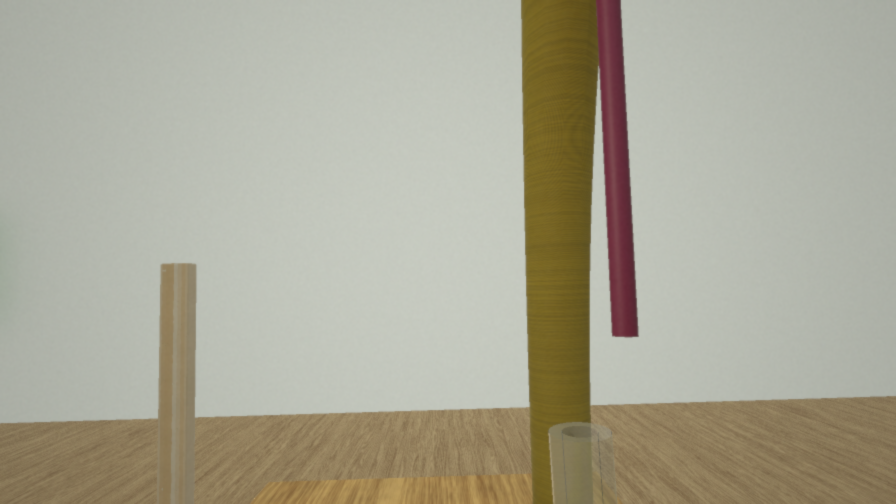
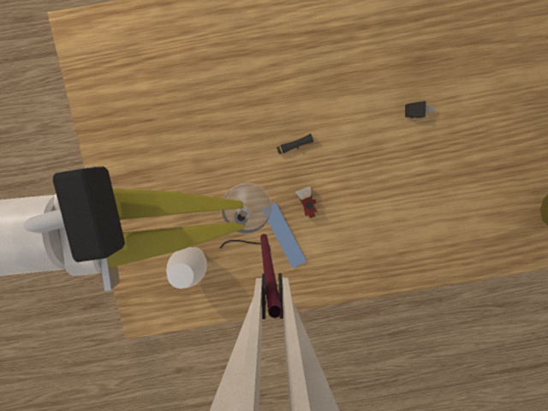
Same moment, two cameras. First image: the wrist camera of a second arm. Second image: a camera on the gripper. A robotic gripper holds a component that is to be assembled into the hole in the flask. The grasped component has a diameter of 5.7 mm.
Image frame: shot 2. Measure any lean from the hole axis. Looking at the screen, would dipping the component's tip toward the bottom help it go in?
Yes
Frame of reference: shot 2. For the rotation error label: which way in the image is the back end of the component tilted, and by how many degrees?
Right, 3°
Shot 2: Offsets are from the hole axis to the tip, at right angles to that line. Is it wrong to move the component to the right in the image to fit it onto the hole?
Yes
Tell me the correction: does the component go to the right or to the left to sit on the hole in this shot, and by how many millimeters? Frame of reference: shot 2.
To the left, 18 millimeters
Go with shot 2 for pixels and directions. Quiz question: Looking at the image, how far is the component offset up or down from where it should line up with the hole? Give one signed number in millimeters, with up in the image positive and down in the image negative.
-13 mm
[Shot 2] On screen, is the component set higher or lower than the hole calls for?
lower
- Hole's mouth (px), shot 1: (579, 431)
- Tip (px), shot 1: (625, 336)
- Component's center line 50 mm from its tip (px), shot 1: (614, 125)
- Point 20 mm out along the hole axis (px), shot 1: (572, 325)
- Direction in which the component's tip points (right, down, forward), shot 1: [0.01, 0.99, -0.11]
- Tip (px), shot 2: (263, 237)
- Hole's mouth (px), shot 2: (241, 217)
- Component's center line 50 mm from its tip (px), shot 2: (266, 255)
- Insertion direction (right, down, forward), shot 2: [-0.02, -0.11, 0.99]
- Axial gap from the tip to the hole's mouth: 15 mm
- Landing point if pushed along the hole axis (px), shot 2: (264, 233)
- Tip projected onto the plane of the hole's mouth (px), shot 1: (630, 404)
